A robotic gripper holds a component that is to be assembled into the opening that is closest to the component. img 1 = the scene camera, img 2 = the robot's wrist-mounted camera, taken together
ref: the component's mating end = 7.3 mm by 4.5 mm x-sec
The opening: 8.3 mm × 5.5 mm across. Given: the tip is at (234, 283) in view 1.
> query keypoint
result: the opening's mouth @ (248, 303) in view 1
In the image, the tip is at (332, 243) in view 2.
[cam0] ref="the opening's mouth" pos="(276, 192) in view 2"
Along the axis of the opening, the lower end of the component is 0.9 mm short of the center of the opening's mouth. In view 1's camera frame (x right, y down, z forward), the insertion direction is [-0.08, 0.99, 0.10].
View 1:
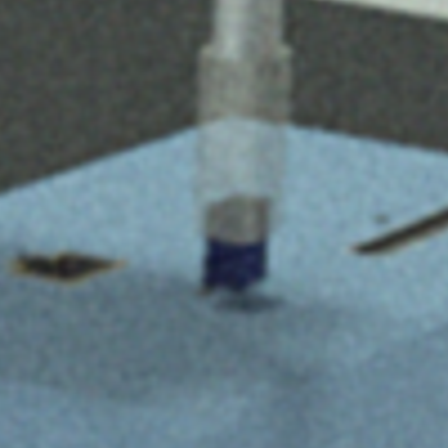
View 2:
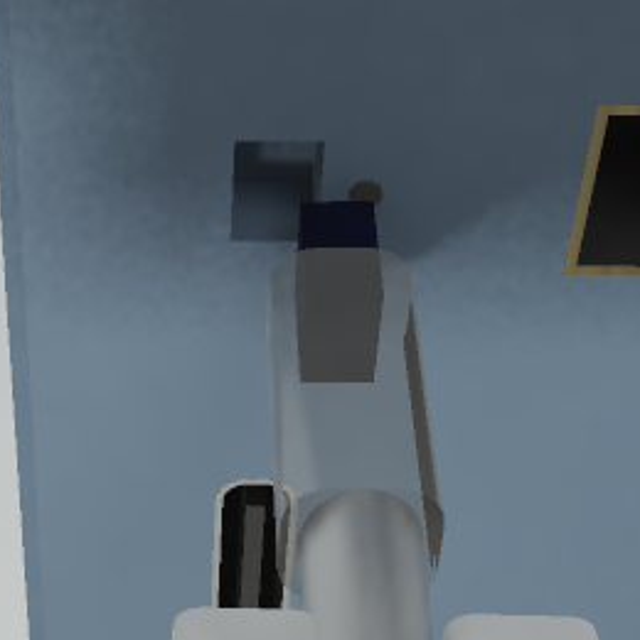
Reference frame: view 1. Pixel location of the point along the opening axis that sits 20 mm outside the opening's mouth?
(261, 124)
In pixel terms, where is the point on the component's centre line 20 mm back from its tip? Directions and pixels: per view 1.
(243, 106)
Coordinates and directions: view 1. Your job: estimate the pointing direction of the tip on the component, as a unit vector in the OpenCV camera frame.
[-0.06, 0.99, 0.11]
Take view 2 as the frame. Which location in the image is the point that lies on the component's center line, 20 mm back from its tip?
(352, 466)
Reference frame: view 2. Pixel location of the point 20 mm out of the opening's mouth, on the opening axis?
(283, 417)
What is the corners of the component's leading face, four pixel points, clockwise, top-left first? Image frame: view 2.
(300, 199), (373, 199), (363, 286), (293, 286)
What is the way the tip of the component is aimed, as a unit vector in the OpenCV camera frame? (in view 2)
[0.11, -0.70, 0.71]
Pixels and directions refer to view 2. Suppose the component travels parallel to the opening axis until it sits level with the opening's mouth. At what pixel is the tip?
(332, 235)
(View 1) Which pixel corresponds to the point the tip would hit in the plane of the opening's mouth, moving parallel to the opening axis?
(234, 290)
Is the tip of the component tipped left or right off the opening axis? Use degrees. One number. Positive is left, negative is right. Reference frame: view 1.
-1
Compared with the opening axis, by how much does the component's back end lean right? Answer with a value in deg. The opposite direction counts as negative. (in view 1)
-1
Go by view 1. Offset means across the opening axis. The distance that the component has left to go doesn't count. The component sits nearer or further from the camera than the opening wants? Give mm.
Further, 5 mm.
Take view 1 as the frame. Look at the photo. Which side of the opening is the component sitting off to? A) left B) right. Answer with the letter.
A
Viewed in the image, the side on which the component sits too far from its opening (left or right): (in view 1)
Left
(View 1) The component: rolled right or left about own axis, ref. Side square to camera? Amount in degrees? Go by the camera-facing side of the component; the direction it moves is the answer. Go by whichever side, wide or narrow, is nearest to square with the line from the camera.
Unclear from this view: probably between 43° left and 11° left. I'd look again from closer, or from another side.
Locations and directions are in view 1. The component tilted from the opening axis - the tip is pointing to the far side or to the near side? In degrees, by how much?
1° to the far side
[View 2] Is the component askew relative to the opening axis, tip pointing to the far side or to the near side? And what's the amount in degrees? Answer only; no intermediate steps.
1° to the far side
